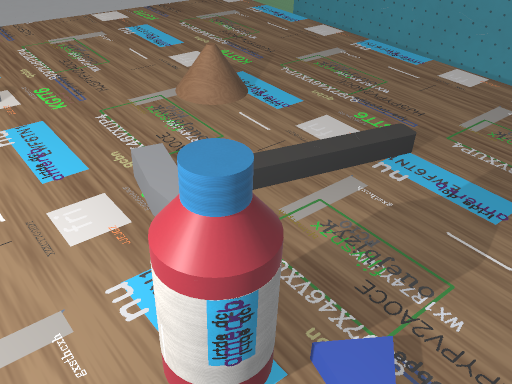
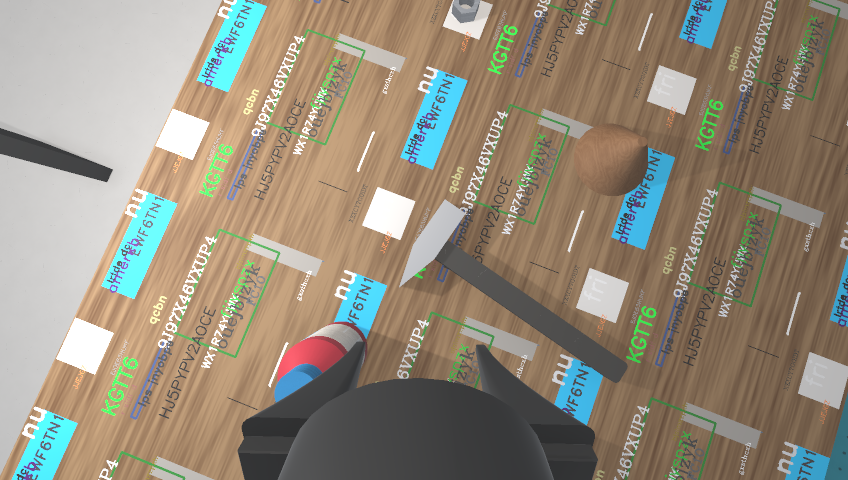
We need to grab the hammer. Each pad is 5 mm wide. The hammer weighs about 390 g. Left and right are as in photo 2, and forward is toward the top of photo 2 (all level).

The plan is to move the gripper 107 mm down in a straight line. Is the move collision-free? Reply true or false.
true
